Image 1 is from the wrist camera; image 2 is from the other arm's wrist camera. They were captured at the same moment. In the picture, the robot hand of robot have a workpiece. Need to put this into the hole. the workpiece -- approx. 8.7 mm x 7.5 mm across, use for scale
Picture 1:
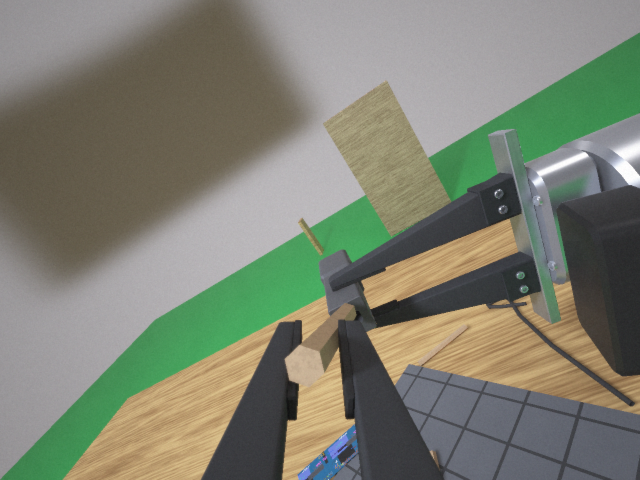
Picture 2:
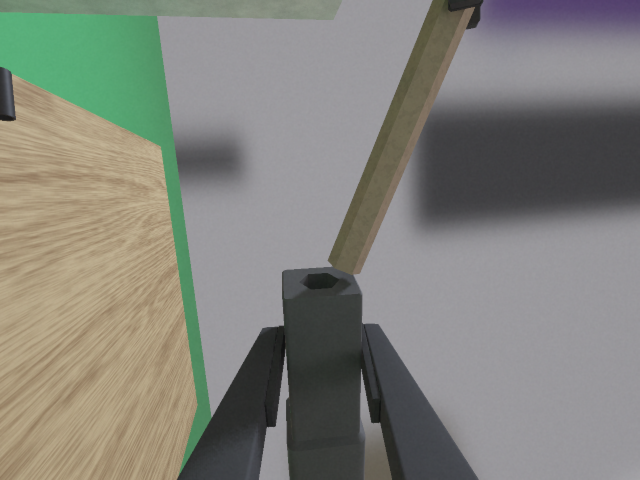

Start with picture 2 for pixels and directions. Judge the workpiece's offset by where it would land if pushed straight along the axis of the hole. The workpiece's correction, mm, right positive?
-6.0 mm

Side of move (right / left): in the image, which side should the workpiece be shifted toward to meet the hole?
Left

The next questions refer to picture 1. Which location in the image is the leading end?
[347, 312]

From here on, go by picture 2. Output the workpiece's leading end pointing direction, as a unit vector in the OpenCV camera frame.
[-0.36, 0.90, 0.23]

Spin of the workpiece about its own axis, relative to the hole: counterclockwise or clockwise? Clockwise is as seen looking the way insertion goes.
Clockwise

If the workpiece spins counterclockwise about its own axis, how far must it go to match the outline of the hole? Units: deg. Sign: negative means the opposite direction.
13

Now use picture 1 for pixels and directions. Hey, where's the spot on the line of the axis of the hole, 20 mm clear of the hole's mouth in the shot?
[359, 342]

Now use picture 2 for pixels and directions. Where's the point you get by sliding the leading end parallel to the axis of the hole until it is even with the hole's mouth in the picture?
[343, 278]

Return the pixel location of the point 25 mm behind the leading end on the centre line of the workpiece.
[384, 170]

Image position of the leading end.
[343, 267]

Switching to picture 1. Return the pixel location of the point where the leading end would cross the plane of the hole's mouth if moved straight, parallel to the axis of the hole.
[346, 309]

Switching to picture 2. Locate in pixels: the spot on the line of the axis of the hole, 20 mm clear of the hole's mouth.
[317, 201]

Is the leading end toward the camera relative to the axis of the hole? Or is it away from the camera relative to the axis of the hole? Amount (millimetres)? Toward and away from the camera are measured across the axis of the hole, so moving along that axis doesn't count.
1.1 mm away

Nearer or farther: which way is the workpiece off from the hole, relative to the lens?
Farther

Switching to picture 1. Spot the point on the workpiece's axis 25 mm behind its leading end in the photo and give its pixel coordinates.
[340, 320]

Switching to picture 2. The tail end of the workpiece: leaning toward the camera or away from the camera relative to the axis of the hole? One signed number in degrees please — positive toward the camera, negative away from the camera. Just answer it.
-6

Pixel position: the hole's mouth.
[319, 280]

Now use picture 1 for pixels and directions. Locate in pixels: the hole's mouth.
[353, 319]
